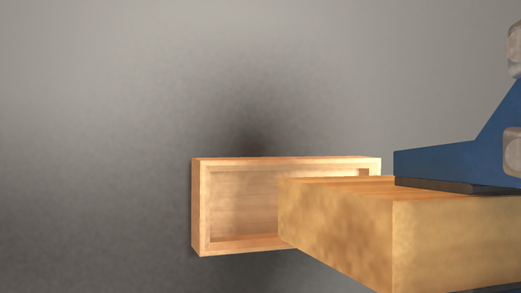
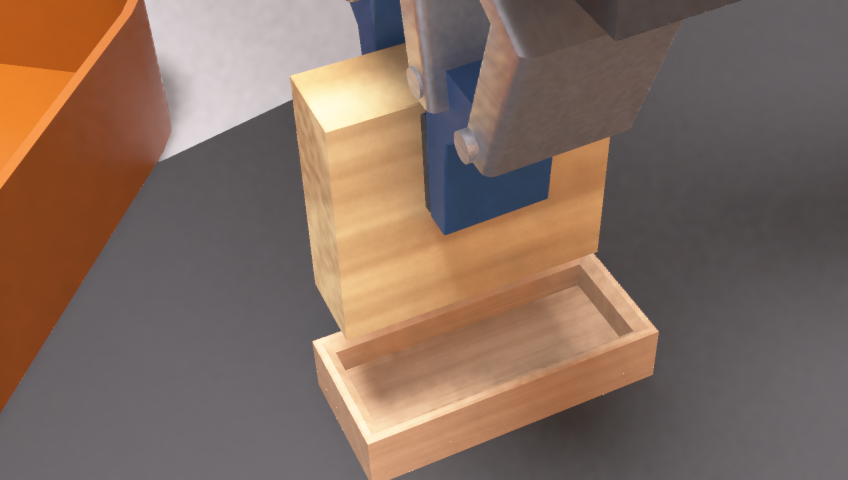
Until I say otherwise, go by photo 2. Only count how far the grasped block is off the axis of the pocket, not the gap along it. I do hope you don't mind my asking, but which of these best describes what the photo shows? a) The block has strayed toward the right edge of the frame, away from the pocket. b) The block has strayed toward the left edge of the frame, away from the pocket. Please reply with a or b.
b

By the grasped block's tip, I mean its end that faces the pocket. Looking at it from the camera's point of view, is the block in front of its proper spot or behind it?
front

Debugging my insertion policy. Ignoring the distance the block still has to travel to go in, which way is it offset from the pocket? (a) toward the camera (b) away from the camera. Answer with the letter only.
a

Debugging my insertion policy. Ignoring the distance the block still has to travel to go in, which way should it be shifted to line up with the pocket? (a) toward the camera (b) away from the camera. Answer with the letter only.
b
